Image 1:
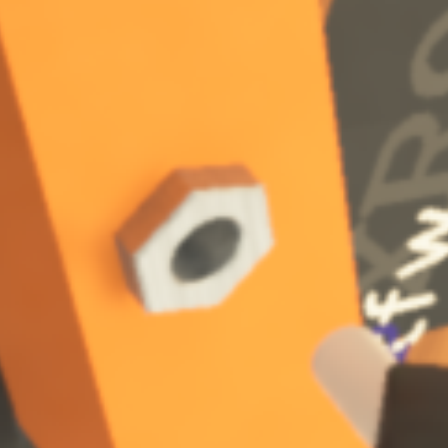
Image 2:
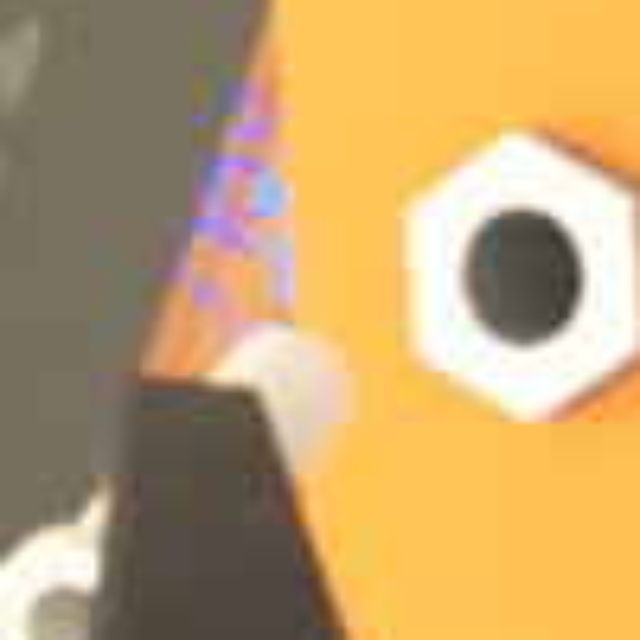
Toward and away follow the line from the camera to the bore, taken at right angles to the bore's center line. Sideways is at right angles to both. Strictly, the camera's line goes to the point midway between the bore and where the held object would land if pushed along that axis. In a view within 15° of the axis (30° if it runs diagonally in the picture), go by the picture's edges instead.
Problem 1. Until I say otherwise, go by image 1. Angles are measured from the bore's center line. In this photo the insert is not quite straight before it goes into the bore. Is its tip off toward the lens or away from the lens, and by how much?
Away from the lens, 20.9°
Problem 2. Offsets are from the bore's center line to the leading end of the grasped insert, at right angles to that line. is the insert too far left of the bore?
no
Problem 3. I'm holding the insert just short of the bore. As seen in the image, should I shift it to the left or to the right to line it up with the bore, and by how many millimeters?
To the left, 3.0 mm
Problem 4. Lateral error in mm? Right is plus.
3.0 mm
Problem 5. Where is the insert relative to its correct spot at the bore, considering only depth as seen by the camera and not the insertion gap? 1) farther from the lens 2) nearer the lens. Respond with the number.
2
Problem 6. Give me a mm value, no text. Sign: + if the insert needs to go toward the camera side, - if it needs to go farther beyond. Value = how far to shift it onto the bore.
-3.7
